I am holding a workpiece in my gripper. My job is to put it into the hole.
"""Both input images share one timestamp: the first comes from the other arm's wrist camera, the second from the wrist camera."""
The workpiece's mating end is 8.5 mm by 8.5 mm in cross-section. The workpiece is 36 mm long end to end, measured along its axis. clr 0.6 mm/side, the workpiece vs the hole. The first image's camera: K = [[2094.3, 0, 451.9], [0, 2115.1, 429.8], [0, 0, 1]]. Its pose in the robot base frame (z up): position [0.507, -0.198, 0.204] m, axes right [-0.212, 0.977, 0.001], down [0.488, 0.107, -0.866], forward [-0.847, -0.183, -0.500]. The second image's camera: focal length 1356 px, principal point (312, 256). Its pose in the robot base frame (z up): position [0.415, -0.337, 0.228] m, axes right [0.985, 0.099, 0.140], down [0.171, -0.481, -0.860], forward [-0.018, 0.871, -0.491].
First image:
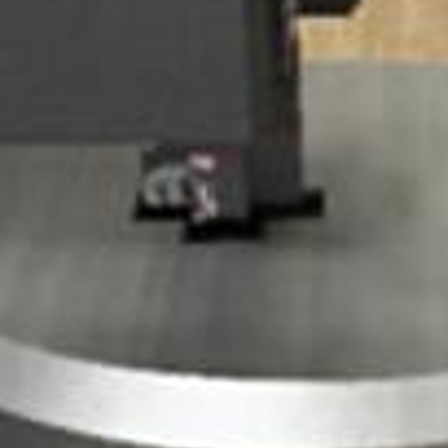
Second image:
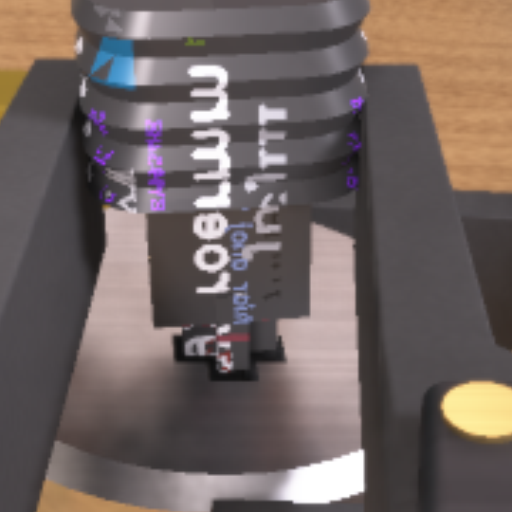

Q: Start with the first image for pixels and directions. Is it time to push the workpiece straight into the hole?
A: No. Tilt the workpiece's back end 6 deg towards the camera, pivoting on its leading end. Then slide it straight in.
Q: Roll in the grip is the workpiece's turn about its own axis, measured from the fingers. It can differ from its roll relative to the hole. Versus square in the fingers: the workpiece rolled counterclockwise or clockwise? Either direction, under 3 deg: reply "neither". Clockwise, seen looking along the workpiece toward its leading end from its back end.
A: counterclockwise
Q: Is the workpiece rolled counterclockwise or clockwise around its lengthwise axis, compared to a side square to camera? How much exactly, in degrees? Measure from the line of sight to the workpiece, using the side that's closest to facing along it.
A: clockwise, 5 deg
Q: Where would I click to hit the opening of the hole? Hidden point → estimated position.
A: (229, 205)
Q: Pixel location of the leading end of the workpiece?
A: (225, 196)
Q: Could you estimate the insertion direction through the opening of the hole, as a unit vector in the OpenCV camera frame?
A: [0.00, 0.88, 0.47]
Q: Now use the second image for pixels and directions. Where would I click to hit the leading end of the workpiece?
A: (229, 344)
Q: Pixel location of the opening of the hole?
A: (228, 348)
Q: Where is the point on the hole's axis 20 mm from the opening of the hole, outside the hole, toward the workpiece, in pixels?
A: (246, 154)
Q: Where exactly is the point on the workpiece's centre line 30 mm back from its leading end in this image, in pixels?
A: (221, 39)
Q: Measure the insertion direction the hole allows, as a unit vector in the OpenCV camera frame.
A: [-0.11, 0.86, 0.50]
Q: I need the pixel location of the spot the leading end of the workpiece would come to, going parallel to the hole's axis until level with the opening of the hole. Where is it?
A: (229, 349)
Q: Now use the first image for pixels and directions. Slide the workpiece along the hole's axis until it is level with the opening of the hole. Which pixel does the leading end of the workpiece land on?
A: (226, 205)
